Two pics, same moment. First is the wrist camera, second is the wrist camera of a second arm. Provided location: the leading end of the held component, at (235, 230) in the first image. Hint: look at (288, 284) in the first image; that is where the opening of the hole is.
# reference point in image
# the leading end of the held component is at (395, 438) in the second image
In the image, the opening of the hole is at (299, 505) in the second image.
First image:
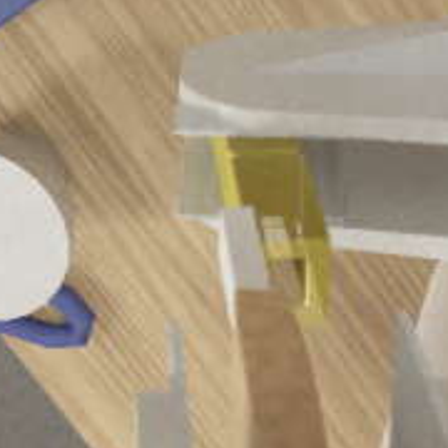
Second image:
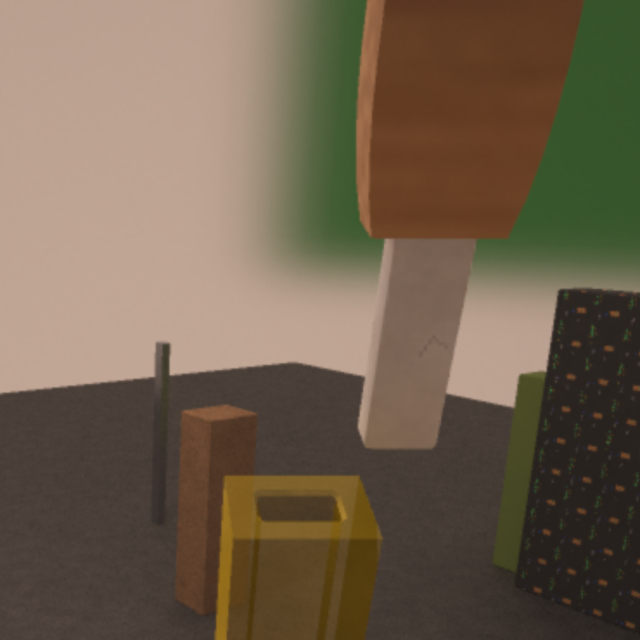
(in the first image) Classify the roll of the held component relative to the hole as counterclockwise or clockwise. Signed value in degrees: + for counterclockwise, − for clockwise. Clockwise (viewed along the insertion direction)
-1
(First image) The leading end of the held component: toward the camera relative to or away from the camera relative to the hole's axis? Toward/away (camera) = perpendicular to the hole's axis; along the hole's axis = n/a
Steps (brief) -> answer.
The first image: tip at (235, 230), hole at (288, 284)
The second image: tip at (395, 438), hole at (299, 505)
Let g be the gap along the axis, d the offset away from the first image's camera, and s the offset to the right in the first image
s ≈ -3.6 mm
In the first image it looks -5.7 mm out along the axis: 0.57 g + 0.82 d + 0.02 s = -5.7
In the second image it looks 5.5 mm out along the axis: 0.83 g - 0.22 d - 0.51 s = 5.5
Solving: g = 2.2 mm, d = -8.4 mm
Answer: Toward
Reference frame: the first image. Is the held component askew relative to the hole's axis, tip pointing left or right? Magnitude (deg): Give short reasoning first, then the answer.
Tip at (235, 230)
20 mm back along its center line: (263, 371)
If it were straight, that would be at (263, 371)
The difference has a component of 0.0 px right
At about 13.44 px/mm, that's 0.0 / 13.44 = 0.0 mm
Its back end leans asin(0.0 / 20) = 0° that way
Answer: 0°
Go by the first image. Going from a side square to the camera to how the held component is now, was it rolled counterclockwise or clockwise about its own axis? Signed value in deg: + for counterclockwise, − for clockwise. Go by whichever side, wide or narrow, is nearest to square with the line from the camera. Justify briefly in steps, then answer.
Across its tip, its midline runs from (218, 230) to (251, 229)
Square to the camera, that would run from (219, 233) to (251, 227)
So it's rolled about 11° clockwise
Answer: -11
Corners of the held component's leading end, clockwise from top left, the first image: (219, 205), (252, 205), (250, 253), (218, 254)
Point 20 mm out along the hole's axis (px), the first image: (325, 428)
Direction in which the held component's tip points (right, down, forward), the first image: [-0.03, -0.40, 0.92]
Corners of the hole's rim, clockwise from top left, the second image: (257, 491), (334, 491), (343, 519), (262, 519)
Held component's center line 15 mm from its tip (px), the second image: (430, 233)
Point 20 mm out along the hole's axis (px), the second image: (331, 213)
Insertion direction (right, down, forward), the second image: [0.00, 0.85, 0.53]
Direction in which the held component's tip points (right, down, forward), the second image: [0.00, 0.85, 0.53]
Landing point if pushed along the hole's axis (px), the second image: (391, 464)
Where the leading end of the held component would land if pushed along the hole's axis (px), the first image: (232, 217)
